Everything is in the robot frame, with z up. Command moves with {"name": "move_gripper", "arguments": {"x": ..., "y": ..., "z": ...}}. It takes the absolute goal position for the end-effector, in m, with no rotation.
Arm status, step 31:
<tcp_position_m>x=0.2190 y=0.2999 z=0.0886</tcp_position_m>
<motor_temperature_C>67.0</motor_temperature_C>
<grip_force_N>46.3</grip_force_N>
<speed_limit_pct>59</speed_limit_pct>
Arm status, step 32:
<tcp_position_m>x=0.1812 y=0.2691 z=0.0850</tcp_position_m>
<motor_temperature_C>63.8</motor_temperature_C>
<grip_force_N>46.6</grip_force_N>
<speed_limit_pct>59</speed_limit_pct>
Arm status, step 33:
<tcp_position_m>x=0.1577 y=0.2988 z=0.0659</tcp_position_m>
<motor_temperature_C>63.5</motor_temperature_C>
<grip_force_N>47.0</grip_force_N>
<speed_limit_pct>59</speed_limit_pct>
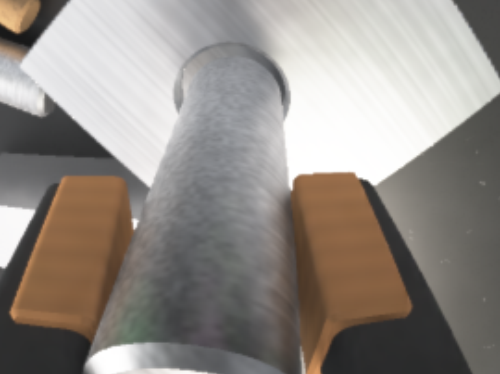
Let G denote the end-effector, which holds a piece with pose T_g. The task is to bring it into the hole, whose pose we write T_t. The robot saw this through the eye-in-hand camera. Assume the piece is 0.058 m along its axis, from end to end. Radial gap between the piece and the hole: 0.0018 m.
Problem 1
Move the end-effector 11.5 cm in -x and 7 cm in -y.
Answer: {"name": "move_gripper", "arguments": {"x": 0.0427, "y": 0.2288, "z": 0.0659}}
